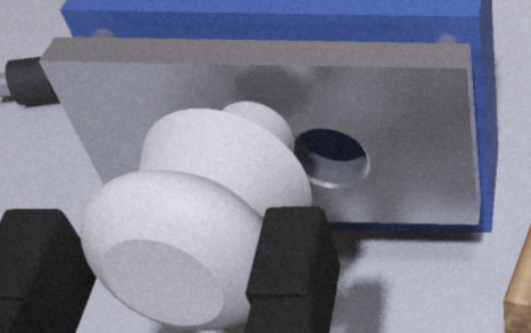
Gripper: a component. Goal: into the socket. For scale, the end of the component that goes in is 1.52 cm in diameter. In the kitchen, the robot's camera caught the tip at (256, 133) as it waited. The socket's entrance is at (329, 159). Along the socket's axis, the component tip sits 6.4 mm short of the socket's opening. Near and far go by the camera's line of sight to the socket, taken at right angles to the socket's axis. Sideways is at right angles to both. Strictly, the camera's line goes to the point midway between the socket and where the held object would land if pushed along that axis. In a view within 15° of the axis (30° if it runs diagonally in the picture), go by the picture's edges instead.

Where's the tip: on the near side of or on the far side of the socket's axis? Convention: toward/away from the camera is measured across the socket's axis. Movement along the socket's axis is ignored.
Near side

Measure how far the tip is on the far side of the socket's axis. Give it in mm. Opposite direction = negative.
-7

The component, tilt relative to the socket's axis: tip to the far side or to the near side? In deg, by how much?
Far side, 4°

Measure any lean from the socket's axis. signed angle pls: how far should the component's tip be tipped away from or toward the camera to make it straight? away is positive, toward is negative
-4°

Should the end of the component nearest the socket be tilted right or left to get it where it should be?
left

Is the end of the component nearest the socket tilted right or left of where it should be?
right

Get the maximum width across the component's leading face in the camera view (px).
79 px

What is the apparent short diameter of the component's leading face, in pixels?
55 px

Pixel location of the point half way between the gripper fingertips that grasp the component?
(180, 239)

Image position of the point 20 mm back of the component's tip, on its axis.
(216, 198)

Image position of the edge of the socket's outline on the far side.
(320, 183)

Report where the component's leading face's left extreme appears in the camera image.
(220, 118)

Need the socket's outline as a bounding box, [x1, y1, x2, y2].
[290, 131, 366, 185]

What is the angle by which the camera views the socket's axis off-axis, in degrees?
45°

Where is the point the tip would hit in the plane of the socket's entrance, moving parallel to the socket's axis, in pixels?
(264, 111)

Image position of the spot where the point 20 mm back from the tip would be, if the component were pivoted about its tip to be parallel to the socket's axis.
(229, 208)

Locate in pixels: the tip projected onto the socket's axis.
(323, 181)
